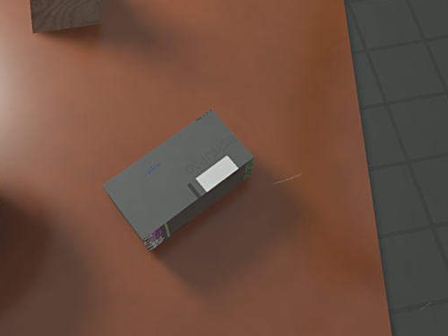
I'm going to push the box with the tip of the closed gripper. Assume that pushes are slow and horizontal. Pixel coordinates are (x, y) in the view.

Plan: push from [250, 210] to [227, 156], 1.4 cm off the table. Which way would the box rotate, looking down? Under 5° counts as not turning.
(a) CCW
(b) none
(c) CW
a
